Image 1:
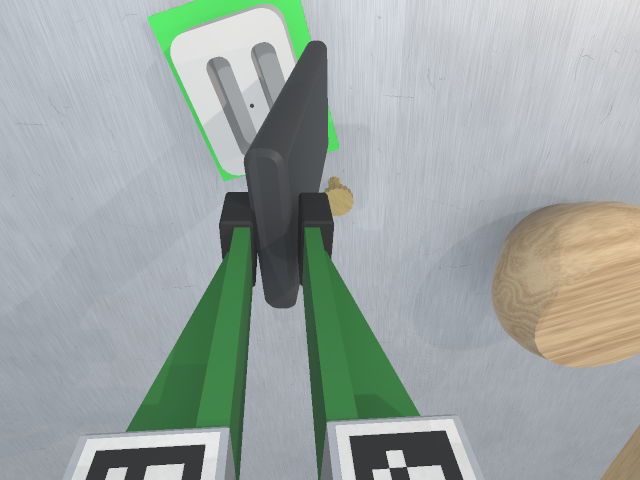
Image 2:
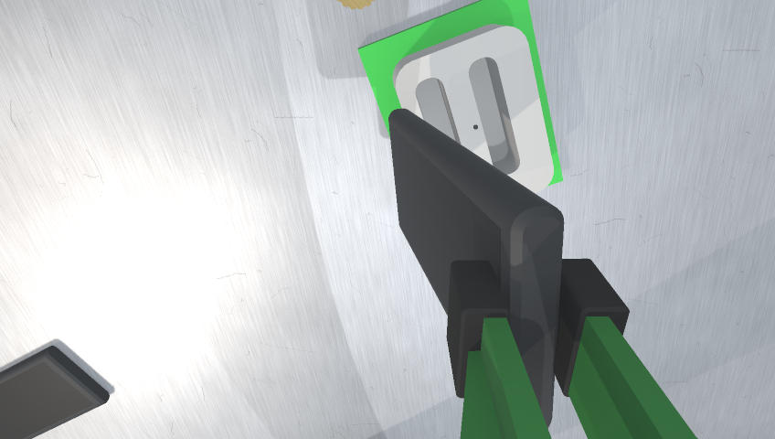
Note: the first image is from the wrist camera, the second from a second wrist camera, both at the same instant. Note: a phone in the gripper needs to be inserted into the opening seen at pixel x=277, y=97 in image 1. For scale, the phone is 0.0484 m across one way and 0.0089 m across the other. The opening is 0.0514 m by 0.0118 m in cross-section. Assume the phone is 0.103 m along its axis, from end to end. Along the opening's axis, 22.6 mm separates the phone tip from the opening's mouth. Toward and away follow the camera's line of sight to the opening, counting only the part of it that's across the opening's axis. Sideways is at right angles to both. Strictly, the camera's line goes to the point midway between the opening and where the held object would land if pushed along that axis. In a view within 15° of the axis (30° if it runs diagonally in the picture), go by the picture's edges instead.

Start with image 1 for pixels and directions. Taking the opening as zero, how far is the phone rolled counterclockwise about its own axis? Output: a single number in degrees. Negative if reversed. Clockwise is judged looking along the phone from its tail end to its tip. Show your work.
Across its tip, its midline runs from (311, 99) to (325, 99)
Matched to the opening, that would run from (311, 101) to (324, 97)
So it's rolled about 14° clockwise
Answer: -14

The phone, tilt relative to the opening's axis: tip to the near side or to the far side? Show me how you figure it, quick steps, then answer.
If it were straight, the phone would be seen about 16° from end-on
It's seen about 20° from end-on
Its tail end leans 20 - 16 = 4° to the far side, so its tip points to the near side
Answer: near side

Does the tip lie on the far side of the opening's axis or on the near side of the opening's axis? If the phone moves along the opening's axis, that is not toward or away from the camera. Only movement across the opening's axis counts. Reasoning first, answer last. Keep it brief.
Image 1: tip at (318, 99), opening at (277, 97)
Image 2: tip at (404, 172), opening at (444, 138)
Let g be the gap along the axis, d the offset away from image 1's camera, and s the offset to the right in image 1
s ≈ 18.8 mm
In image 1 it looks -2.8 mm out along the axis: 0.28 g + 0.95 d - 0.15 s = -2.8
In image 2 it looks 2.9 mm out along the axis: 0.31 g - 0.81 d - 0.5 s = 2.9
Solving: g = 22.4 mm, d = -6.6 mm
Answer: near side

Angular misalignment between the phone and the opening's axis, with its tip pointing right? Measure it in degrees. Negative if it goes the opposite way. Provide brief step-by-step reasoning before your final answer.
Tip at (318, 99)
50 mm back along its center line: (302, 148)
If it were straight, that would be at (323, 142)
The difference has a component of 20.4 px left
At about 2.9 px/mm, that's 20.4 / 2.9 = 7.0 mm
Its tail end leans asin(7.0 / 50) = 8° that way, so its tip points right
Answer: 8

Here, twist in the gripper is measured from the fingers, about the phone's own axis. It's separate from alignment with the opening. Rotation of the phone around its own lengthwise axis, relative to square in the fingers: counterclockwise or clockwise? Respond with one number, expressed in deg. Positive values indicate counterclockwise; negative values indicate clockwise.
5
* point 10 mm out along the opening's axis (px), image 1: (277, 103)
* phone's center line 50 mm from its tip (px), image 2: (443, 221)
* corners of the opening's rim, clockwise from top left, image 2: (412, 84), (440, 74), (473, 186), (448, 195)
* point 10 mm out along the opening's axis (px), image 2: (448, 144)
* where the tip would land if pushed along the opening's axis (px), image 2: (400, 154)
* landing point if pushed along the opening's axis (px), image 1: (316, 86)

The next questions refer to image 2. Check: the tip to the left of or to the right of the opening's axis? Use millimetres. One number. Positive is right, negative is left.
-19.8

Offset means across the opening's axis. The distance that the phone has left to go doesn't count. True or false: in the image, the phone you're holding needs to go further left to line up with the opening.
False
